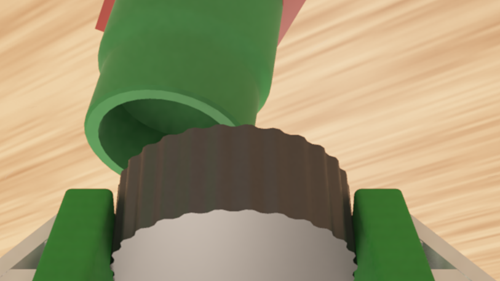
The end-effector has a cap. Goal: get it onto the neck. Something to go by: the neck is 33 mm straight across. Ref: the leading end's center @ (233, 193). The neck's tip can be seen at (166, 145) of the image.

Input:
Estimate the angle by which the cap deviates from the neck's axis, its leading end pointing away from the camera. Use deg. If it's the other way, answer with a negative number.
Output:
-1

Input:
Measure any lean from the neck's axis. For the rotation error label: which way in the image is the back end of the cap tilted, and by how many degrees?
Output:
Right, 8°

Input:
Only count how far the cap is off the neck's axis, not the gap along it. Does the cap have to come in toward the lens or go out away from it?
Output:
out

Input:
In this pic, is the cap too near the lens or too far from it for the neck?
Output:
Too near
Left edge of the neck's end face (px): (86, 128)
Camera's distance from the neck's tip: 15.2 cm
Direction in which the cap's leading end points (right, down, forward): [0.00, -0.80, 0.60]
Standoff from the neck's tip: 16.4 mm
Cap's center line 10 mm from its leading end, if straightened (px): (225, 243)
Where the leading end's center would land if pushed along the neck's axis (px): (246, 120)
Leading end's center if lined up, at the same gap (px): (148, 215)
